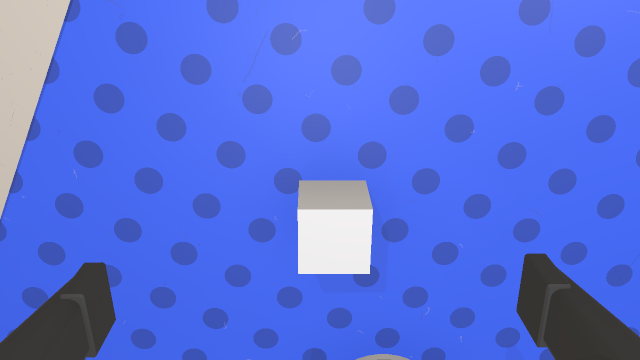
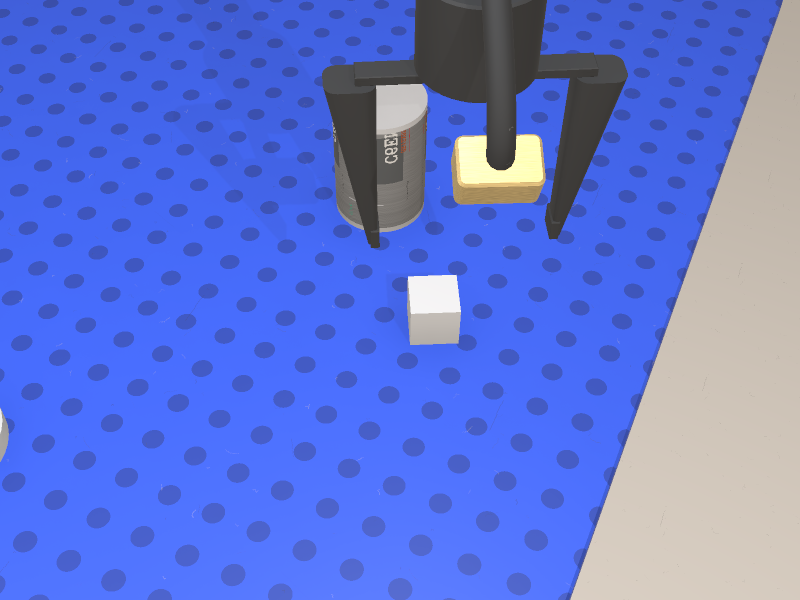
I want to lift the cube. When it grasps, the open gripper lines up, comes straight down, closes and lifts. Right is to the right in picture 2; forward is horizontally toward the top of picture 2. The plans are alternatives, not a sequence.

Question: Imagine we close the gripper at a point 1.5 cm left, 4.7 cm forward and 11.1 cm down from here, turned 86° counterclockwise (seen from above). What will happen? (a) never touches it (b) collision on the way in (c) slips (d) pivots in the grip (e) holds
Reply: a

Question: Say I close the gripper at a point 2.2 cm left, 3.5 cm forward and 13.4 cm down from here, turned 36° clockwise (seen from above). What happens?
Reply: It slips out as the fingers close.

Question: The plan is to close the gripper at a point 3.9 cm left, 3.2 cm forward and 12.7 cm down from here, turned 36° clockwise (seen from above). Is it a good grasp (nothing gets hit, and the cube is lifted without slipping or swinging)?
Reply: No.

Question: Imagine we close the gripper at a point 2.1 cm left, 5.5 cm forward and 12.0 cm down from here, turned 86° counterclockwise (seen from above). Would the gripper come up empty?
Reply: No.

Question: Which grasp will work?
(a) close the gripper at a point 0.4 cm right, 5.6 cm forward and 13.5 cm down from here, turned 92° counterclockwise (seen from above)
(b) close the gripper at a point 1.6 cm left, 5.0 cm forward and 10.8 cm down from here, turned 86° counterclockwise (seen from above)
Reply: (a)

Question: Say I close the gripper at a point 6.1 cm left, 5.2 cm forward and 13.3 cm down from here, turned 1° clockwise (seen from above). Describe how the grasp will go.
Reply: A finger hits the cube on the way in.

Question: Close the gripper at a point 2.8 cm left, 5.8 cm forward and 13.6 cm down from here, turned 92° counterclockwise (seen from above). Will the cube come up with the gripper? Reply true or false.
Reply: true

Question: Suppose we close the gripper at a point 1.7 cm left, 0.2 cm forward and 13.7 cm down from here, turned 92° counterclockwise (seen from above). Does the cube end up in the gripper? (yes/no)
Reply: no
